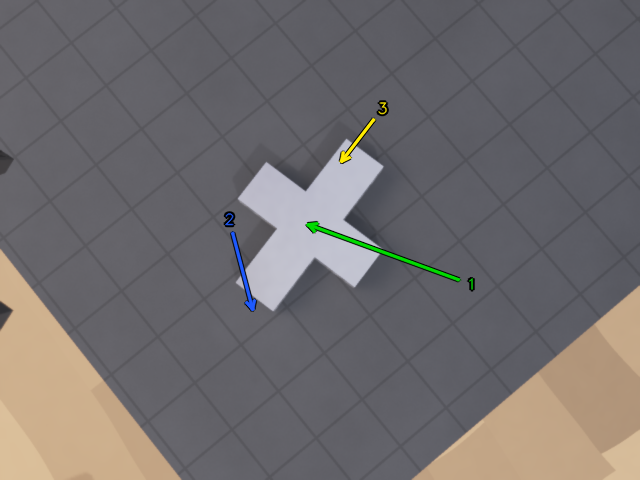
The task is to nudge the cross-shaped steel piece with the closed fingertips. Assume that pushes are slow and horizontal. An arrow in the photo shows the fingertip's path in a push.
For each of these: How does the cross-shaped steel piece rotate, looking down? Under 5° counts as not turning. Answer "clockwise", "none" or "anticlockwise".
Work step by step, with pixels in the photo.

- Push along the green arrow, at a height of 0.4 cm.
Center of mass: [310, 225]
Path: [458, 279] to [308, 224]
The line of the push goes through the center of mass.
That leaves almost no lever to turn it.
Answer: none
